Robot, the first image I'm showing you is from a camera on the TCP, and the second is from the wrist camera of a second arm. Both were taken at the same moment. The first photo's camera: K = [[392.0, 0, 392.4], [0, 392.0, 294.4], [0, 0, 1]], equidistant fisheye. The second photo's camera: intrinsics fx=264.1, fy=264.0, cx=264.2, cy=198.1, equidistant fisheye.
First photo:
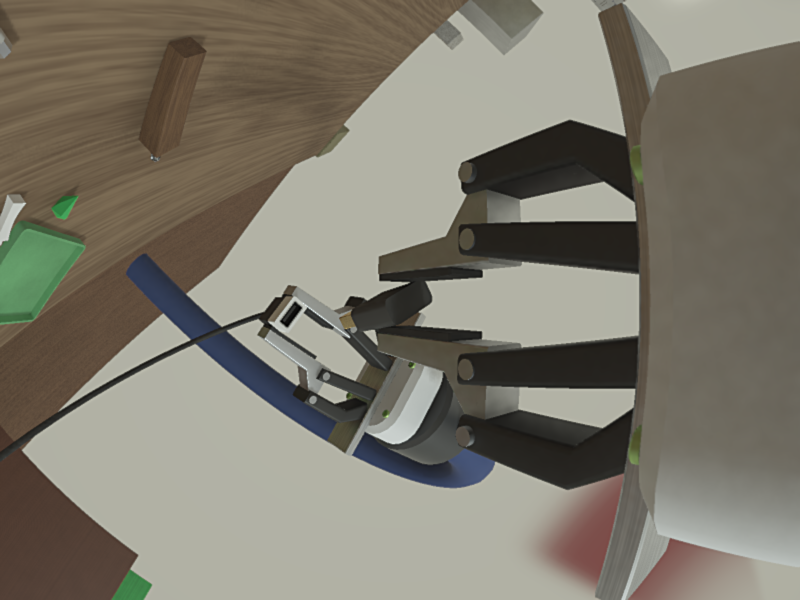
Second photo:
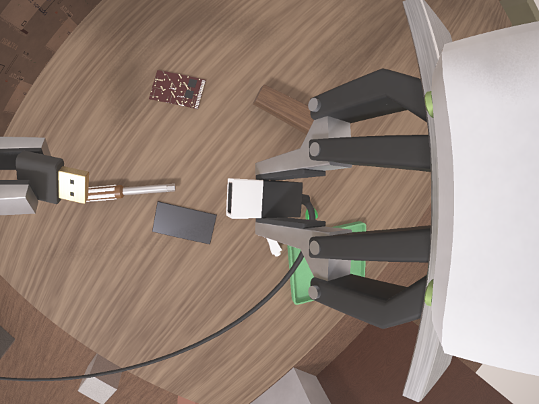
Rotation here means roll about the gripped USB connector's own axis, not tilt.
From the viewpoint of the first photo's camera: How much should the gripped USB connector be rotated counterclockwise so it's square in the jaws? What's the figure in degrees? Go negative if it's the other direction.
-25

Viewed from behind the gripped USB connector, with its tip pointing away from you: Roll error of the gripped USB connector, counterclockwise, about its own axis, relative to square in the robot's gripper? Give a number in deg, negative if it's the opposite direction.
25

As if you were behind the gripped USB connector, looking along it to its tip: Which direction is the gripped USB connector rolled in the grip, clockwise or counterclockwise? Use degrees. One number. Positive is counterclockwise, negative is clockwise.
25

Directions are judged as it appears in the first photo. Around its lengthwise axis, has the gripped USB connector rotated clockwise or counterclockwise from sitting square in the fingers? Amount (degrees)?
counterclockwise, 25°
